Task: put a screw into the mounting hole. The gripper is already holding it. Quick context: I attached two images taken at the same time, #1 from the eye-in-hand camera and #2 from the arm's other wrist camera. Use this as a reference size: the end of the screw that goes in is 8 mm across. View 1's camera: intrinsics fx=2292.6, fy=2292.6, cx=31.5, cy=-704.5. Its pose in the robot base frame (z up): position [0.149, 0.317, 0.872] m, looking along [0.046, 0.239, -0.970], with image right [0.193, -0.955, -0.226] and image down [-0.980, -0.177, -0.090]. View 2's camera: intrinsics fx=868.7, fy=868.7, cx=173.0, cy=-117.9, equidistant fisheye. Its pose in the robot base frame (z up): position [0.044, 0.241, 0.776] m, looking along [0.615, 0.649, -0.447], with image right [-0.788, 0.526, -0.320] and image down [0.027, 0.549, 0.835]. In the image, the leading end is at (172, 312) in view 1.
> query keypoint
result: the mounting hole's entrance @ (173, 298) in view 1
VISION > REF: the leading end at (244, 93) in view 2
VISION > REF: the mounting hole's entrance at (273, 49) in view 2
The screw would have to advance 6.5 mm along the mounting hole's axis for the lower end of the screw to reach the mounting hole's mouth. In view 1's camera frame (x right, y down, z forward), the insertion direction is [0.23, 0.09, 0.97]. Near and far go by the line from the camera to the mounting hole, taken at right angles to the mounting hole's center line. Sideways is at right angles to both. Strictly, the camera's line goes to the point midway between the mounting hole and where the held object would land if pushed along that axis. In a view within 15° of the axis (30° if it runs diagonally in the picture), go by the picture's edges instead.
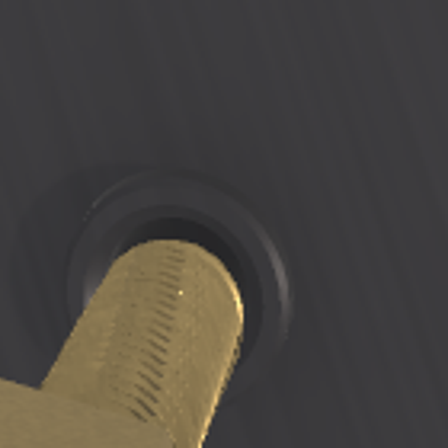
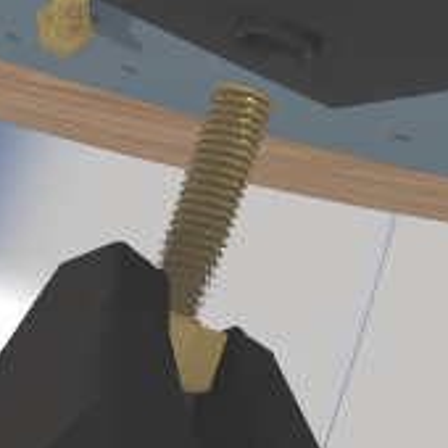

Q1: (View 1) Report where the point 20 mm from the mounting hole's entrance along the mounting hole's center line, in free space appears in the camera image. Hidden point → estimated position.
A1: (102, 439)

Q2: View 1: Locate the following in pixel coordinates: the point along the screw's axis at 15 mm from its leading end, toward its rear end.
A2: (118, 422)

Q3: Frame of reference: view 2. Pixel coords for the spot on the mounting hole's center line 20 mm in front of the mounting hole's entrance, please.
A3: (225, 198)

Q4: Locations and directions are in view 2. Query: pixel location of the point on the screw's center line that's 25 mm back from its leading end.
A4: (180, 283)

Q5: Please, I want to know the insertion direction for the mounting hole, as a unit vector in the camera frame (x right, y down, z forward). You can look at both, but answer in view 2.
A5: [0.32, -0.84, 0.45]

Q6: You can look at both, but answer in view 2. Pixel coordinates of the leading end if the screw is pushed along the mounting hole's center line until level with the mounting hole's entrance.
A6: (259, 46)

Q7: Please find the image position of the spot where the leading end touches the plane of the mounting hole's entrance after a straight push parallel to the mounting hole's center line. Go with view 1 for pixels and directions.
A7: (191, 273)

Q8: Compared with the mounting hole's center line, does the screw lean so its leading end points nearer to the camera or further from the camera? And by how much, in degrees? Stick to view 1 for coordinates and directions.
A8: 0°

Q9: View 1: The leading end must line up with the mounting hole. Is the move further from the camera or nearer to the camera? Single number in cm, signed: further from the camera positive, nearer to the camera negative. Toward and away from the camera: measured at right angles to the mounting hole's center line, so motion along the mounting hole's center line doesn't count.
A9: +0.2

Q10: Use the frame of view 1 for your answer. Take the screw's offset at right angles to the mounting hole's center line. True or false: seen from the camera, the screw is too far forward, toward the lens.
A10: True

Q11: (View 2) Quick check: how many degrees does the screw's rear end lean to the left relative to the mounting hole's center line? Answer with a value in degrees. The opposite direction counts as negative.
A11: 0
